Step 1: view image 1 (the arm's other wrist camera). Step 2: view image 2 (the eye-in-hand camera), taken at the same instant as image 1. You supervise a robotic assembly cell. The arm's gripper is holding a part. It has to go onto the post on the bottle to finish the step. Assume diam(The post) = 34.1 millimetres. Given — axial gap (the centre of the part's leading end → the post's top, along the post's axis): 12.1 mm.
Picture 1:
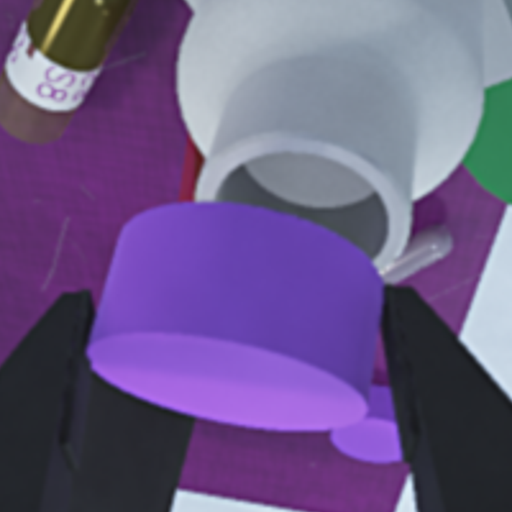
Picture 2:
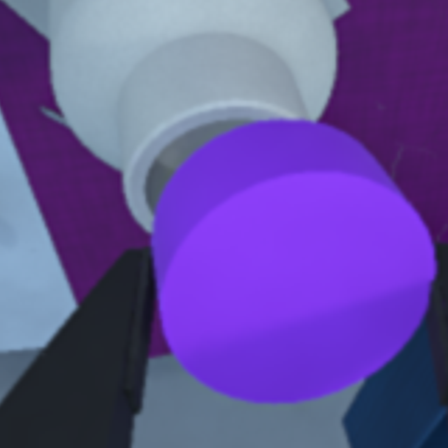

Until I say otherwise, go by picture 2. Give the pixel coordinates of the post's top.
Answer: (228, 185)

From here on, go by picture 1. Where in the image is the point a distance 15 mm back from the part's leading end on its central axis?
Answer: (230, 366)

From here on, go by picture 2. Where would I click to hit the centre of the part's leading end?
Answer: (276, 233)

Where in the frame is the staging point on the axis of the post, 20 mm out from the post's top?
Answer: (251, 275)

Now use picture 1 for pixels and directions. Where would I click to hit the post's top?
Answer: (299, 222)

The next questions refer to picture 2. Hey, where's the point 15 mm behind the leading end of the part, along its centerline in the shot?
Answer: (298, 286)

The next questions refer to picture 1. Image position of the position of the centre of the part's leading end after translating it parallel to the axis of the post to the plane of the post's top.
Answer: (265, 214)

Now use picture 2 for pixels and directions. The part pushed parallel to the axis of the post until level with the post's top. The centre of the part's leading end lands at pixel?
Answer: (260, 182)

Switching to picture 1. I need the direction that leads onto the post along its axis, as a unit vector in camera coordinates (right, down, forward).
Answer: [0.18, -0.76, 0.62]

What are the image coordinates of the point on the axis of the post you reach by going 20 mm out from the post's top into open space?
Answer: (278, 320)

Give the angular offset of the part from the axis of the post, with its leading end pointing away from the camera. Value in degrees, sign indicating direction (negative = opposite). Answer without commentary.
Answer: -16

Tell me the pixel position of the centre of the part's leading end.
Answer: (250, 271)

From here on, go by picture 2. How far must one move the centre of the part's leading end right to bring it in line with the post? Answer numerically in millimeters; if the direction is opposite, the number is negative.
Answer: -5.4

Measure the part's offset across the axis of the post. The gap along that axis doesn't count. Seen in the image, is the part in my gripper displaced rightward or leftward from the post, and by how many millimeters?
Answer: Rightward, 5.4 mm
